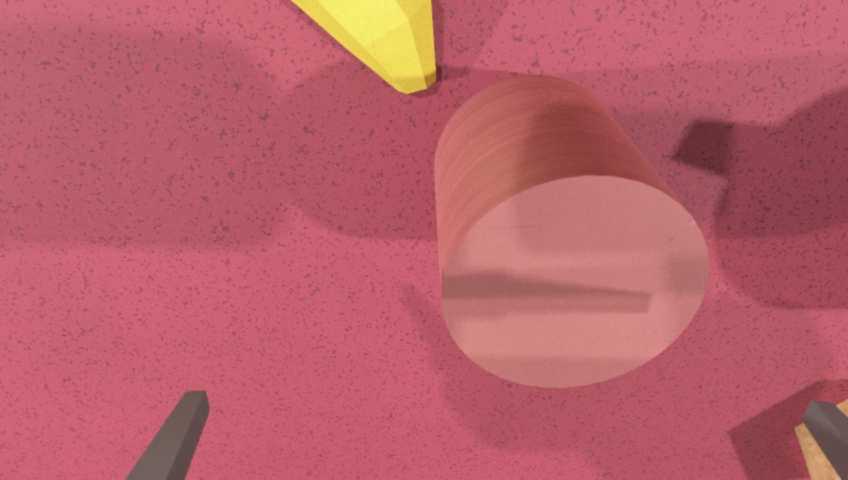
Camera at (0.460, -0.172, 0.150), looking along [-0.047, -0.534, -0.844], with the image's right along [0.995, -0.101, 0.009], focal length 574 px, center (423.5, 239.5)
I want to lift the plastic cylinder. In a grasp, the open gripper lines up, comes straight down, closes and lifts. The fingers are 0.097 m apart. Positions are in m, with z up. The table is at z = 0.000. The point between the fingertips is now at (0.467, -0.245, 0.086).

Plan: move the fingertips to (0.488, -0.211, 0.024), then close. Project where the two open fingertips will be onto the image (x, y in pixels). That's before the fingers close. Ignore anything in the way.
(342, 62) and (782, 76)

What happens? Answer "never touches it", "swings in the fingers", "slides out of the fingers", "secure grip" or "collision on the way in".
never touches it

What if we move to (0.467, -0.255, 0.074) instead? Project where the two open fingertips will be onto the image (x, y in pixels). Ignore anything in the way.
(244, 386) and (757, 395)

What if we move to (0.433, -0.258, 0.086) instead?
(38, 464) and (592, 471)

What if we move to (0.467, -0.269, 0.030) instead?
(298, 296) and (662, 304)

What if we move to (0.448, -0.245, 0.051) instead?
(168, 280) and (621, 290)

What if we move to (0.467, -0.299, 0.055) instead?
(309, 454) and (686, 459)
